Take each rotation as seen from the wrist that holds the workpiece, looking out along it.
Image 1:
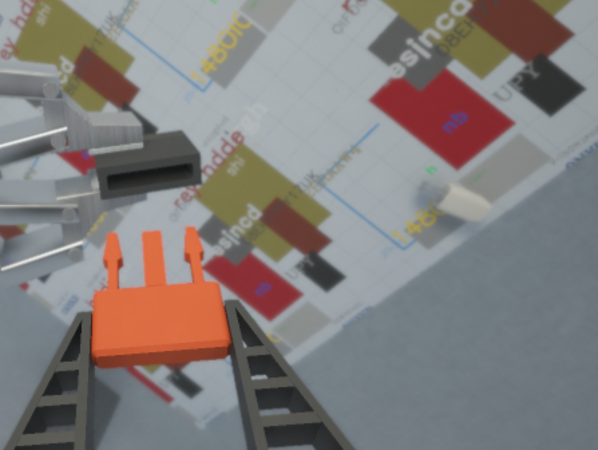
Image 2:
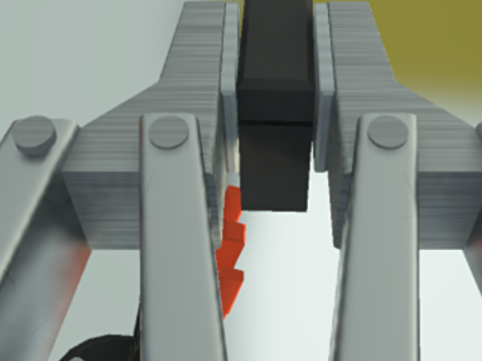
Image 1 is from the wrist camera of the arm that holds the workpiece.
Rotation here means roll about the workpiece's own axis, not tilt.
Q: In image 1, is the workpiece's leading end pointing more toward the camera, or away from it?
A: Away
